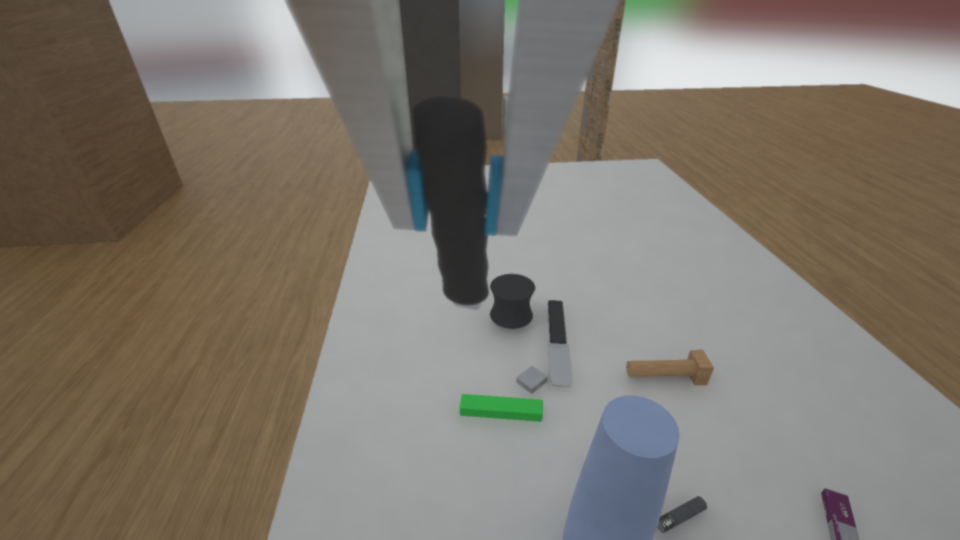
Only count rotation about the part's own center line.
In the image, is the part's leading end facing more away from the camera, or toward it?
away

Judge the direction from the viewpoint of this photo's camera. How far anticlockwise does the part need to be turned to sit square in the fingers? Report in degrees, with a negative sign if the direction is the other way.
+9
